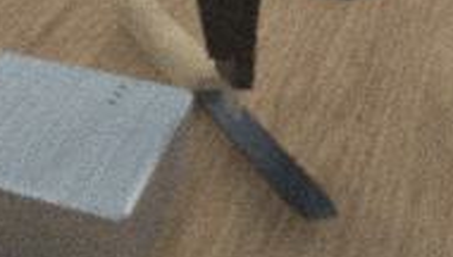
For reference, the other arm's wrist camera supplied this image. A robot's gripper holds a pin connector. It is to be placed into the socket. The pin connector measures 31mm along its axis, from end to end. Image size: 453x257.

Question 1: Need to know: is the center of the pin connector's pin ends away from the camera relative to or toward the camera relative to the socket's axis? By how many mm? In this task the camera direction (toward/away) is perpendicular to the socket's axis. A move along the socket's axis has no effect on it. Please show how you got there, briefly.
Bottom at (231, 112), socket at (116, 92)
Gap along the axis ≈ 0.9 mm
Pushed straight in, it lands at (231, 115)
Its miss has a component of 10.0 px toward the camera
Scale that way ≈ 1.67 px/mm
Offset = 10.0 / 1.67 = 6.0 mm
Final answer: 6.0 mm toward
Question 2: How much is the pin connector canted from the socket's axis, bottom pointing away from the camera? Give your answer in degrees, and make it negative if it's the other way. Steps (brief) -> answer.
If it were straight, the pin connector would be seen about 62° from end-on
It's seen about 70° from end-on
Its upper end leans 70 - 62 = 8° away from the camera, so its bottom points toward the camera
Final answer: -8
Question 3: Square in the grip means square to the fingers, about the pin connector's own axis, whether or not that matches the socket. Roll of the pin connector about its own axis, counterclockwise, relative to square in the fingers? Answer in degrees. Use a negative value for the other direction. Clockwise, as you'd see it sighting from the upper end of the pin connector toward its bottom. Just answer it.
22
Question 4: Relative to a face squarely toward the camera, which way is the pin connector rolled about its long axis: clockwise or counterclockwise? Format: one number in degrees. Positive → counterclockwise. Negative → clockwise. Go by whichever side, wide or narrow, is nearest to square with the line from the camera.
19
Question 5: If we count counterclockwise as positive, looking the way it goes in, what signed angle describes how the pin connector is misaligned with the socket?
28°
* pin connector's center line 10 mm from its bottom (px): (233, 78)
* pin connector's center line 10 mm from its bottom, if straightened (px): (234, 80)
